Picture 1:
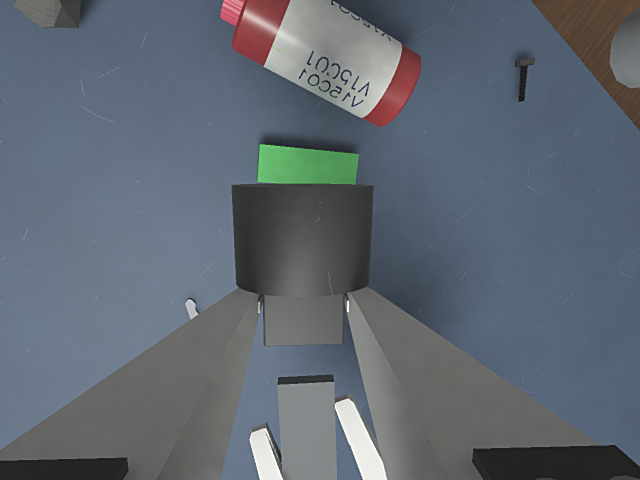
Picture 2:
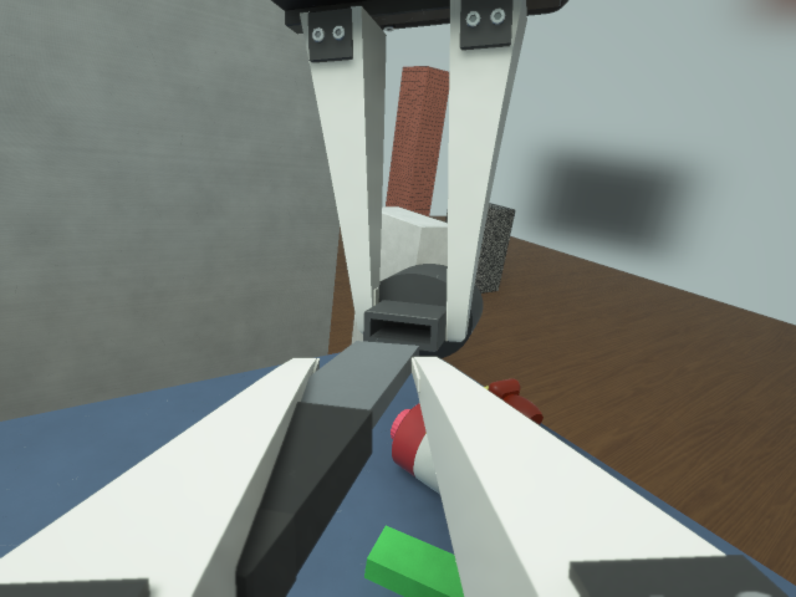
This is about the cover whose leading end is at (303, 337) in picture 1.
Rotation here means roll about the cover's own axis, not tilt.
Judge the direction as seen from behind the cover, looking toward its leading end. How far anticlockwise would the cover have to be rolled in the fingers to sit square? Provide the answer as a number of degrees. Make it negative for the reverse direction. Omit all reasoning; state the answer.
-2
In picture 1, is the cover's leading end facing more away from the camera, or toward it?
away
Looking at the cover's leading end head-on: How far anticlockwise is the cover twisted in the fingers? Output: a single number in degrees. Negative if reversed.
-2
